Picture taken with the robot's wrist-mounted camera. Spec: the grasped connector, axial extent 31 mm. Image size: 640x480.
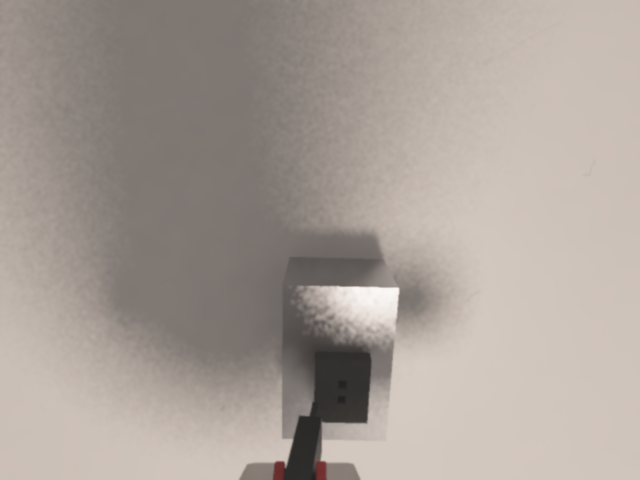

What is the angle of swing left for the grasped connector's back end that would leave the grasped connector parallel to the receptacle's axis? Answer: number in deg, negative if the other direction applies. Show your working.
Tip at [315, 411]
20 mm back along its center line: [303, 467]
If it were straight, that would be at [313, 468]
The difference has a component of 10.1 px left
At about 4.15 px/mm, that's 10.1 / 4.15 = 2.4 mm
Its back end leans asin(2.4 / 20) = 7° that way, so its tip points right
So: -7

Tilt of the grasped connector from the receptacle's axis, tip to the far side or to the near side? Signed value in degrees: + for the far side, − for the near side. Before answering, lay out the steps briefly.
Tip at [315, 411]
20 mm back along its center line: [303, 467]
If it were straight, that would be at [313, 468]
The difference has a component of 0.3 px to the near side
At about 3.39 px/mm, that's 0.3 / 3.39 = 0.1 mm
Its back end leans asin(0.1 / 20) = 0° that way
So: 0

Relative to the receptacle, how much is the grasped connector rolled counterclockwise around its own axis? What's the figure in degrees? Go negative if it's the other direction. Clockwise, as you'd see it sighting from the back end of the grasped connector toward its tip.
2

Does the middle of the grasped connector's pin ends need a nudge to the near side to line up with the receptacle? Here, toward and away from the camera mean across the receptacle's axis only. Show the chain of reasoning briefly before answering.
Tip at [315, 411], receptacle at [342, 392]
Gap along the axis ≈ 3.1 mm
Pushed straight in, it lands at [315, 404]
Its miss has a component of 11.5 px to the far side
Scale that way ≈ 2.91 px/mm
Offset = 11.5 / 2.91 = 4.0 mm
So: yes
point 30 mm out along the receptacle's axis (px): [348, 478]
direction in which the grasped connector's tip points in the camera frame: [0.12, -0.26, 0.96]
